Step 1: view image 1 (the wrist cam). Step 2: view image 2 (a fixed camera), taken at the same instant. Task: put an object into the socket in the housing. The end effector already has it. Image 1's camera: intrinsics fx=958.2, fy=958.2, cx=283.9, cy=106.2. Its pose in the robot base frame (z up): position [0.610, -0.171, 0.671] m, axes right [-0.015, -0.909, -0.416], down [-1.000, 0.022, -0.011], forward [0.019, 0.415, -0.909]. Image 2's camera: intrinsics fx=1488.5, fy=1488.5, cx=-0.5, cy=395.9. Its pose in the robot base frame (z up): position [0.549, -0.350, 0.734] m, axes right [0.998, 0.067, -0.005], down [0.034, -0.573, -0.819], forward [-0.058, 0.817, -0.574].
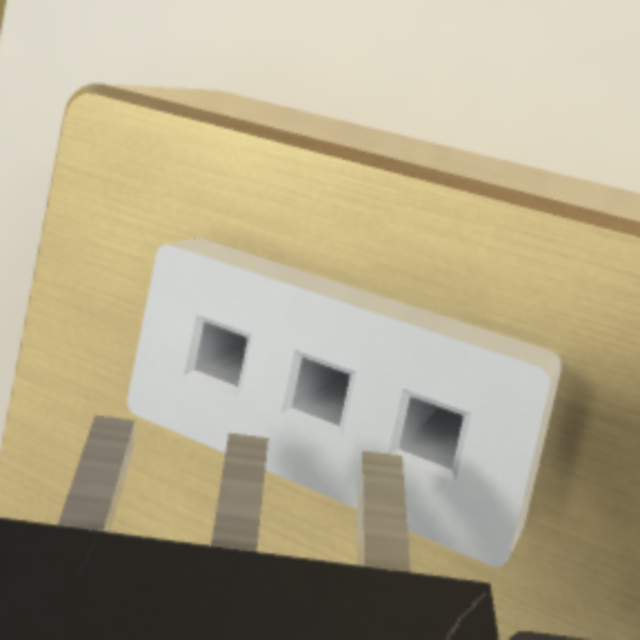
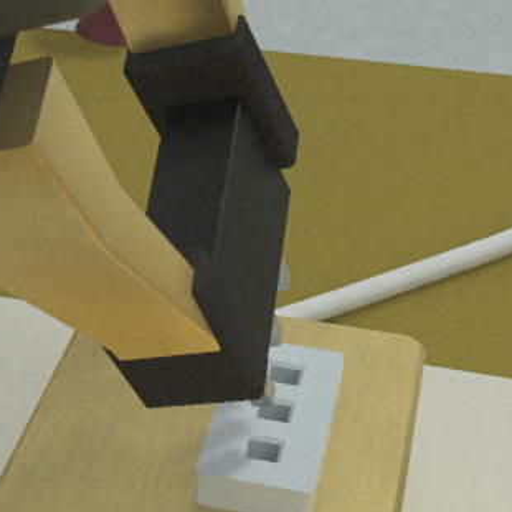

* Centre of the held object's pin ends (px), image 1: (246, 450)
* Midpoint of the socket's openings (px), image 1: (317, 393)
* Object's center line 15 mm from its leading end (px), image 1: (227, 597)
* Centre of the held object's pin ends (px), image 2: (272, 338)
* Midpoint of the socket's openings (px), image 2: (273, 409)
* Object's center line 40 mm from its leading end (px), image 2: (188, 192)
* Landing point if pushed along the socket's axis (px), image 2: (264, 405)
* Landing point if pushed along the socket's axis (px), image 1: (308, 407)
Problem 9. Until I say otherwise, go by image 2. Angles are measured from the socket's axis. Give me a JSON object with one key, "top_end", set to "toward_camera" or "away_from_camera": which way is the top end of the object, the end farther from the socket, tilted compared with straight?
{"top_end": "toward_camera"}
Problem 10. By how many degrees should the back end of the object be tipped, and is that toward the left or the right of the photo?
22°, toward the right.
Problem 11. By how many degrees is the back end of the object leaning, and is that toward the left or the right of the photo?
22°, toward the left.
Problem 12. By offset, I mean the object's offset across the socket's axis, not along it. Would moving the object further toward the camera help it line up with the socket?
Yes
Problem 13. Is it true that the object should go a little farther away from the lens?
No
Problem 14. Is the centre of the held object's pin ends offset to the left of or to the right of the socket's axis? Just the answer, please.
Left
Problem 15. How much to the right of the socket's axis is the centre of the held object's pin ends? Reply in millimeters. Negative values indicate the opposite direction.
-1.7
